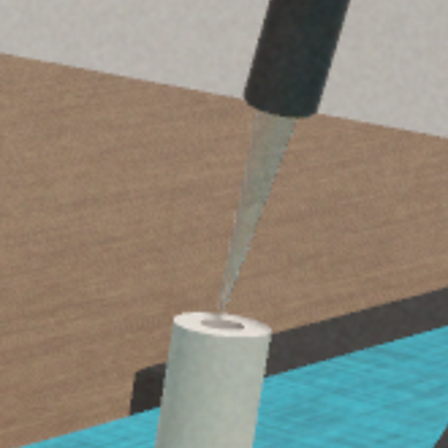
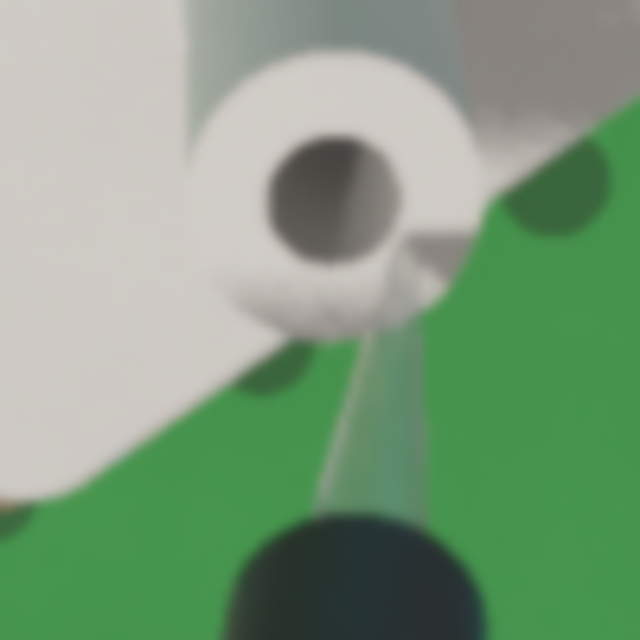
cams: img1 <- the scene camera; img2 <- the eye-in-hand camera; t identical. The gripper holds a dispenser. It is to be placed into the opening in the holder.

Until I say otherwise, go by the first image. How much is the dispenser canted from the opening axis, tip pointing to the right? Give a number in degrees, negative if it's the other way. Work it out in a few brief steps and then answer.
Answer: Tip at [220, 309]
50 mm back along its center line: [299, 35]
If it were straight, that would be at [264, 27]
The difference has a component of 35.8 px to the right
At about 6.02 px/mm, that's 35.8 / 6.02 = 5.9 mm
Its back end leans asin(5.9 / 50) = 7° that way, so its tip points to the left
=> -7
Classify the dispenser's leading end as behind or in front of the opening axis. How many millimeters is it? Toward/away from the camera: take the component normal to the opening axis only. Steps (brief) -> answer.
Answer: The first image: tip at [220, 309], opening at [222, 324]
The second image: tip at [405, 253], opening at [333, 201]
Let g be the gap along the axis, d the offset away from the first image's camera, and s the offset to the right in the first image
s ≈ -0.7 mm
In the first image it looks 2.6 mm out along the axis: 0.97 g + 0.23 d = 2.6
In the second image it looks 3.8 mm across the axis (right is positive): 0.7 d - 0.72 s = 3.8
Solving: g = 1.6 mm, d = 4.7 mm
=> behind, 4.7 mm
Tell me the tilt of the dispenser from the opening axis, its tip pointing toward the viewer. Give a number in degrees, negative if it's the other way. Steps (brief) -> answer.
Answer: If it were straight, the dispenser would be seen about 77° from end-on
It's seen about 75° from end-on
Its back end leans 77 - 75 = 2° toward the viewer, so its tip points away from the viewer
=> -2
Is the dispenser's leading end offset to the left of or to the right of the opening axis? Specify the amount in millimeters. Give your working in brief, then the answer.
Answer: Tip at [220, 309], opening at [222, 324]
Gap along the axis ≈ 1.5 mm
Pushed straight in, it lands at [219, 318]
Its miss has a component of 4.3 px to the left
Scale that way ≈ 5.79 px/mm
Offset = 4.3 / 5.79 = 0.7 mm
=> left, 0.7 mm
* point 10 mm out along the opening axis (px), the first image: [231, 269]
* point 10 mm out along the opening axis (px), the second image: [339, 276]
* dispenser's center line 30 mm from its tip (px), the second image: [367, 539]
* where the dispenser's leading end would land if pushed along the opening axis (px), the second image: [403, 242]
